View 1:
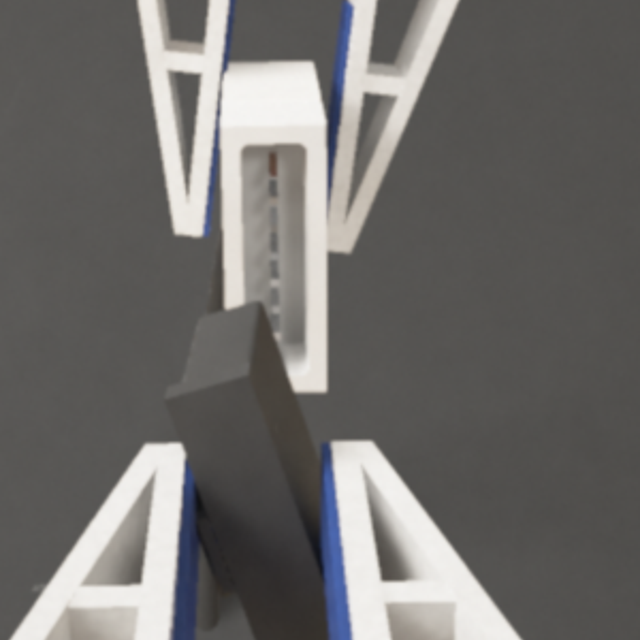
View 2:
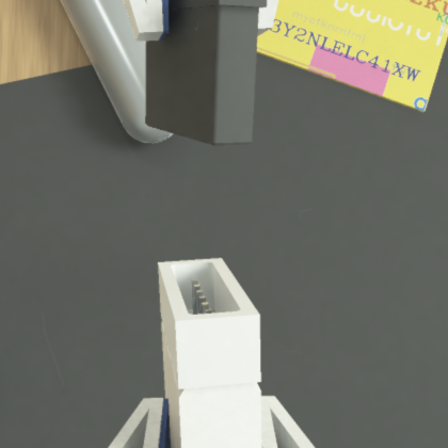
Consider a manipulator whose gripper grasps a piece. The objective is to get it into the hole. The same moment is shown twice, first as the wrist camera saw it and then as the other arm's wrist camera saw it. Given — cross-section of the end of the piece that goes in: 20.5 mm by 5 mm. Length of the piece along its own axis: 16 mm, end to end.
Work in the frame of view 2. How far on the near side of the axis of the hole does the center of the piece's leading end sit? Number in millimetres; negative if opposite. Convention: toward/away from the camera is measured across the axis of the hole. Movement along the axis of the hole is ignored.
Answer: -7
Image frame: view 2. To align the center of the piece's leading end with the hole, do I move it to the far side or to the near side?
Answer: near side
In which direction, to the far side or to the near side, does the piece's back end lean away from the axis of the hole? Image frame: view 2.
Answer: near side
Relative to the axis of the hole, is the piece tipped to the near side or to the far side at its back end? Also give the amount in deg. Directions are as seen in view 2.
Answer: 3° to the near side
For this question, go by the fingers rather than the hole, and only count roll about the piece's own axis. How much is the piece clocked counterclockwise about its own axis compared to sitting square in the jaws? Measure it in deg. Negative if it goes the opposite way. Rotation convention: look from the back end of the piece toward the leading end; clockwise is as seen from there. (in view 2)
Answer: 18
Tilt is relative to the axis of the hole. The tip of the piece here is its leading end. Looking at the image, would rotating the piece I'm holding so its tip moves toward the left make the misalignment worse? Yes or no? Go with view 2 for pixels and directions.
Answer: Yes
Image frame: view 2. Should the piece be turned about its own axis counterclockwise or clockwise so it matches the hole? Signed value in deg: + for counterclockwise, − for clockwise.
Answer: -18
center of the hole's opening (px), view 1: (275, 262)
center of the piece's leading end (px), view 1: (274, 431)
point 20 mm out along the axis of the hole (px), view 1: (281, 365)
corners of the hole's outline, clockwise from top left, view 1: (239, 144), (307, 142), (309, 375), (245, 376)
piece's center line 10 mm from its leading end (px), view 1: (268, 496)
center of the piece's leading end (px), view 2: (193, 134)
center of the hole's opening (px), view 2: (201, 284)
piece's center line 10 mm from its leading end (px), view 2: (196, 47)
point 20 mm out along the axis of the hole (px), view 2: (195, 111)
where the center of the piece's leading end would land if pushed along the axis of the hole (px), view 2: (199, 270)
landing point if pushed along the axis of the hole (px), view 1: (270, 335)
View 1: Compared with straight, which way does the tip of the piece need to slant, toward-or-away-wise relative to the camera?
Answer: Toward the camera
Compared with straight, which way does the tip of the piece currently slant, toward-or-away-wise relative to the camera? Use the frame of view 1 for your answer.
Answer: Away from the camera
